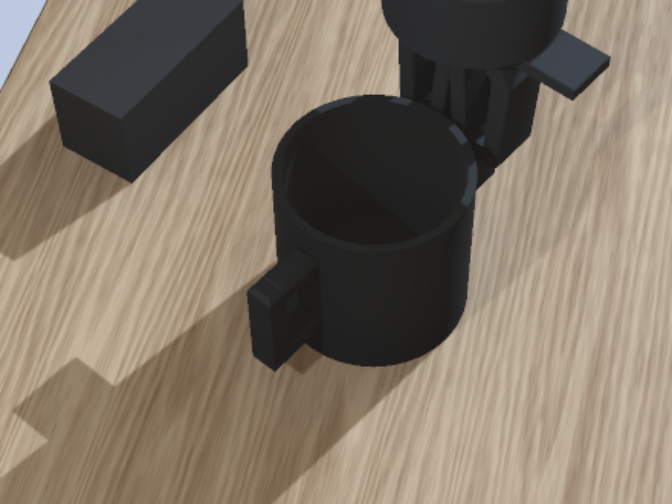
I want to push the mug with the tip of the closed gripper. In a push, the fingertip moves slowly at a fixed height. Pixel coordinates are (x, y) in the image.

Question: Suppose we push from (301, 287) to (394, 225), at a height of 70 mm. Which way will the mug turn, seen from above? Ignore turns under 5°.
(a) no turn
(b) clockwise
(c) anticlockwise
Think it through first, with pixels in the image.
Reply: In the image, it goes mostly right.
The center of mass is at (364, 250). Projected to the push's height, it's at (364, 192).
The push's line passes below the center of mass.
Pushing right, below the center of mass, turns it counterclockwise.
Answer: c
